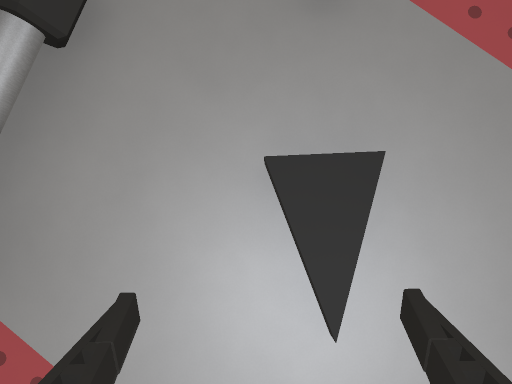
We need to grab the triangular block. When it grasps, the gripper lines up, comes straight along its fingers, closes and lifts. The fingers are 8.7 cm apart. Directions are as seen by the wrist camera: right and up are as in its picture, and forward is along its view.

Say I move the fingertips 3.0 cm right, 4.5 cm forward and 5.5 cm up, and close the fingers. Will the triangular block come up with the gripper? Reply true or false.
false
